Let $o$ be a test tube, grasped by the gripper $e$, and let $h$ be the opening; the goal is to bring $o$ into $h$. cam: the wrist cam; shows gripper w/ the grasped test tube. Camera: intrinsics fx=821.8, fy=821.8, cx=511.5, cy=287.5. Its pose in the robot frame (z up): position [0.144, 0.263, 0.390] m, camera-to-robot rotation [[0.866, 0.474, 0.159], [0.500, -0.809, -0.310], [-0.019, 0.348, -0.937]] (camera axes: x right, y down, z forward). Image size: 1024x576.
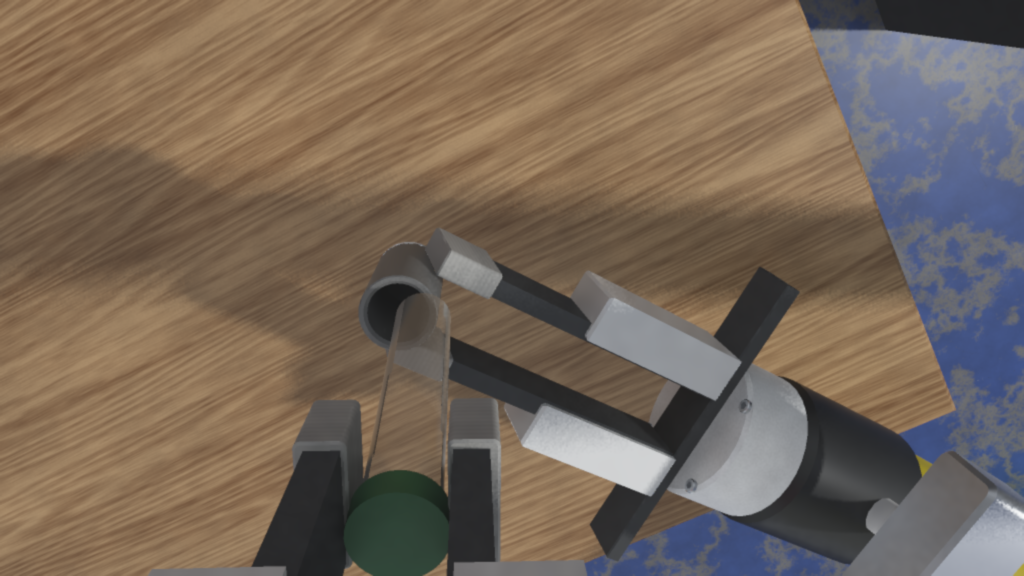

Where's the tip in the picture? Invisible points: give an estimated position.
(423, 317)
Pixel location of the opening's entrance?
(398, 314)
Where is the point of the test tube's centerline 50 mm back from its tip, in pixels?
(413, 407)
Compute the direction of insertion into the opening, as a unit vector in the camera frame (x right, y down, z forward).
[-0.05, -0.26, 0.96]
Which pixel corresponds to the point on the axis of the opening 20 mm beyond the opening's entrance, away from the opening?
(391, 336)
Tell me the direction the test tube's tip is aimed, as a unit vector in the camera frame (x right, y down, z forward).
[-0.05, -0.36, 0.93]
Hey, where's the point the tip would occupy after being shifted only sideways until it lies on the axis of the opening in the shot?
(397, 317)
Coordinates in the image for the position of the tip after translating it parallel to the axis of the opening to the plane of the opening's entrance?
(424, 313)
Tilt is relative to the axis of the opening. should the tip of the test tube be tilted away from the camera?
yes
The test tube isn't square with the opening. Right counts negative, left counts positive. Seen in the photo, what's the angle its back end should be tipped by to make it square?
2°
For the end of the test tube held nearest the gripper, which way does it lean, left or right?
right
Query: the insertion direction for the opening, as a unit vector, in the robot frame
[-0.01, -0.11, -0.99]
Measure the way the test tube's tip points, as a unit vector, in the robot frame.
[-0.07, -0.02, -1.00]
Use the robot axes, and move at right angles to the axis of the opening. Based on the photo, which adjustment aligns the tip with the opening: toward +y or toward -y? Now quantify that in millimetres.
-y, 4 mm
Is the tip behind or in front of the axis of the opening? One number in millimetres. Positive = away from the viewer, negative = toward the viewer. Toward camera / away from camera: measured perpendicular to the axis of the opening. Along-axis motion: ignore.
-2
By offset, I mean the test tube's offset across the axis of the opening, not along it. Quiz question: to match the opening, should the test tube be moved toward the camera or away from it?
Away from it
